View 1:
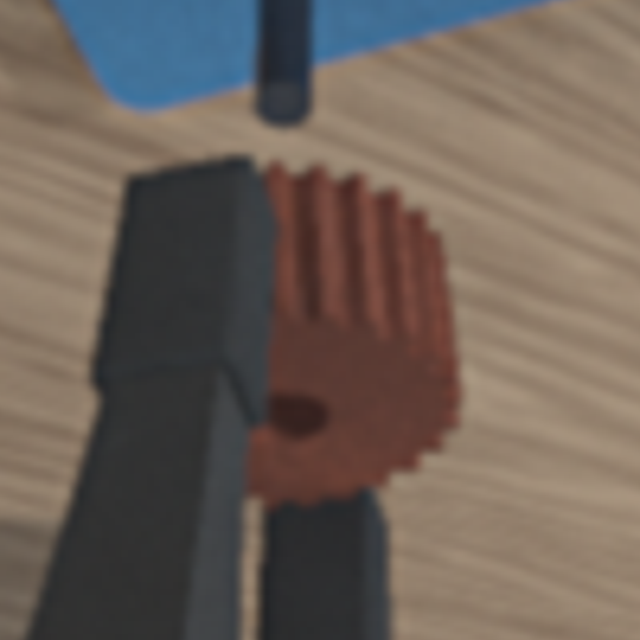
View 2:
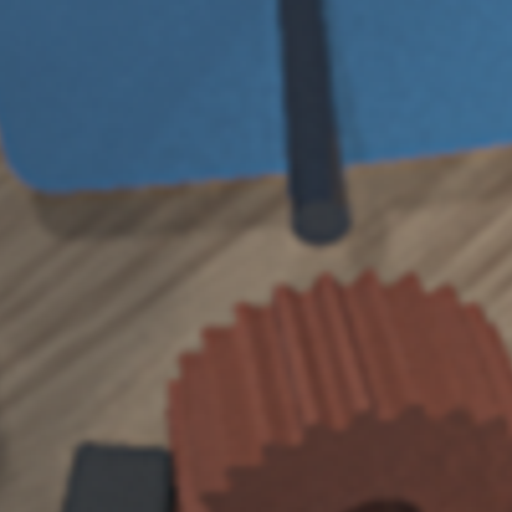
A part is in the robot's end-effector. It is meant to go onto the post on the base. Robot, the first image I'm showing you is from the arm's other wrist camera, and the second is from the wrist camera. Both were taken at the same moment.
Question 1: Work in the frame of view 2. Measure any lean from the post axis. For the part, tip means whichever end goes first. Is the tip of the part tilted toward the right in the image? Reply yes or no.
no
